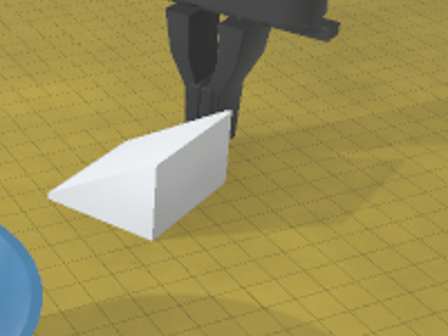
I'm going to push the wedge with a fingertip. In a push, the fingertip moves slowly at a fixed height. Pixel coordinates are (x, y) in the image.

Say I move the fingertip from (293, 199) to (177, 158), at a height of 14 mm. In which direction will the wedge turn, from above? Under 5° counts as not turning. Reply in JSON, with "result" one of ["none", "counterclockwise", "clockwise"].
{"result": "counterclockwise"}
